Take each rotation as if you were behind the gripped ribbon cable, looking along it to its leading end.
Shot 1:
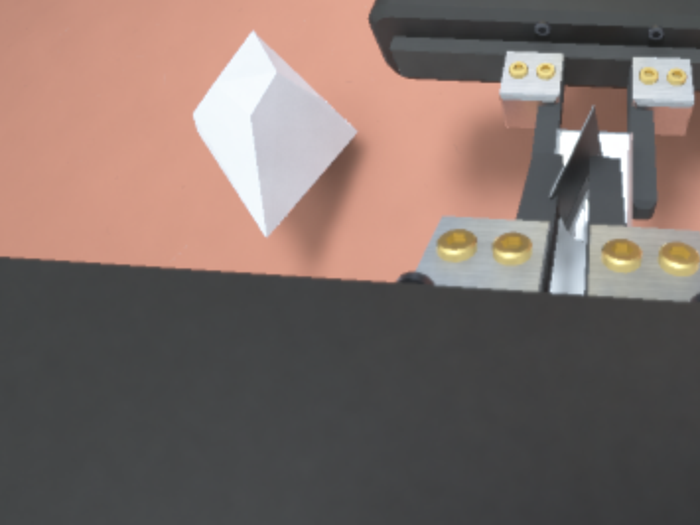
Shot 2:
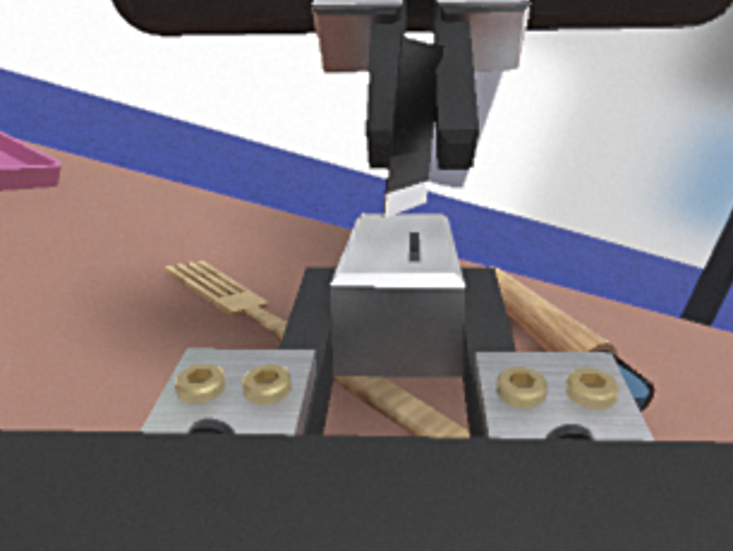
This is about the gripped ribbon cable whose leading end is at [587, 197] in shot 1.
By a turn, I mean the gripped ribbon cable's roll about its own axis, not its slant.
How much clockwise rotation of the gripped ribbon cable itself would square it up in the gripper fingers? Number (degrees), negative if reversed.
-21
